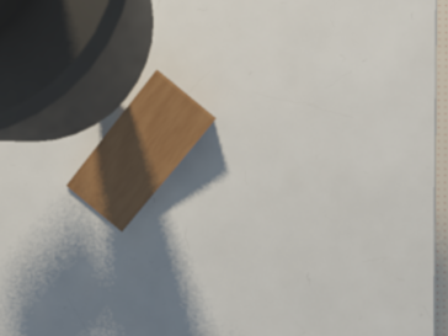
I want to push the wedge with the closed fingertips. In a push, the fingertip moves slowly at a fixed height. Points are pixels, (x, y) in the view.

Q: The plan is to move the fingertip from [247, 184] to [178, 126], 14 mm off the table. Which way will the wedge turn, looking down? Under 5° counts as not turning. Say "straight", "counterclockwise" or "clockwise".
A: counterclockwise
